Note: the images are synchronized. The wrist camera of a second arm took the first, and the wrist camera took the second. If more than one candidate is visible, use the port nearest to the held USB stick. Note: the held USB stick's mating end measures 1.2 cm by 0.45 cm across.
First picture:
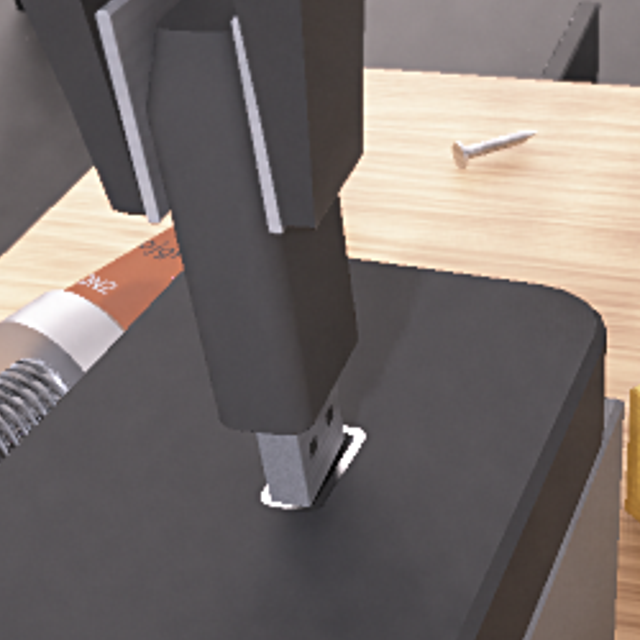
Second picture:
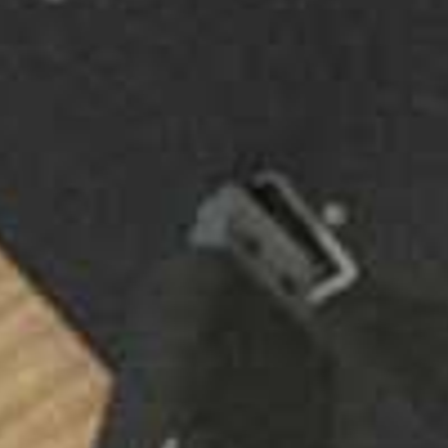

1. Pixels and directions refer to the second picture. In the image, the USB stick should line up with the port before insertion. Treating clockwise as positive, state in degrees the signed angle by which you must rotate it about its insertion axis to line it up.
+5.0°
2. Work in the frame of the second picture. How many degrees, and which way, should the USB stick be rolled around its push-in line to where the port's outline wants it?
5.0° clockwise.
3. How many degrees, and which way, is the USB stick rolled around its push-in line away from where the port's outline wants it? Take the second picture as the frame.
5.0° counterclockwise.
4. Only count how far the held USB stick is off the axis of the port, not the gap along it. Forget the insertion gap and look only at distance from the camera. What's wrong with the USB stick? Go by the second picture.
Too close to the camera.
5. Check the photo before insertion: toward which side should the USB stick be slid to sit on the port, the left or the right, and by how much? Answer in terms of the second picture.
The right, 3 mm
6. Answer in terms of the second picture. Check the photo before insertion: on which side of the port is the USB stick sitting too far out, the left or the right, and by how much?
The left, 3 mm
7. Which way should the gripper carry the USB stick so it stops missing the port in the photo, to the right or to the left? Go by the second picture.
It should carry it to the right.
